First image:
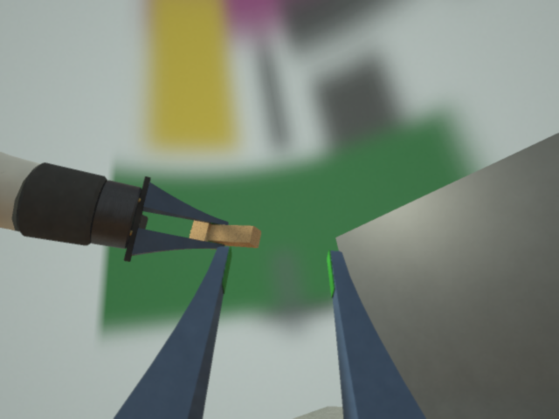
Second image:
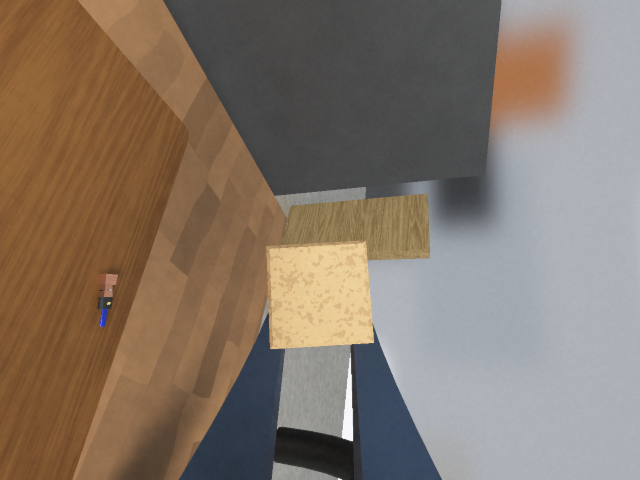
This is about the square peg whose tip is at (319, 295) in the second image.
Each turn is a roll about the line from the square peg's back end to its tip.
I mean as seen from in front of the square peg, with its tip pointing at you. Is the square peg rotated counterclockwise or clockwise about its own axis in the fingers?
Clockwise
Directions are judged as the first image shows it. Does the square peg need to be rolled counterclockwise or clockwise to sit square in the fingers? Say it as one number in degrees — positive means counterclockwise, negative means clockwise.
6
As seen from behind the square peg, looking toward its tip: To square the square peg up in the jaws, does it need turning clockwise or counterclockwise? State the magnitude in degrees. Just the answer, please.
6° clockwise
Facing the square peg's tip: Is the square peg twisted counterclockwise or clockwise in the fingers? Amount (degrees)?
6° clockwise
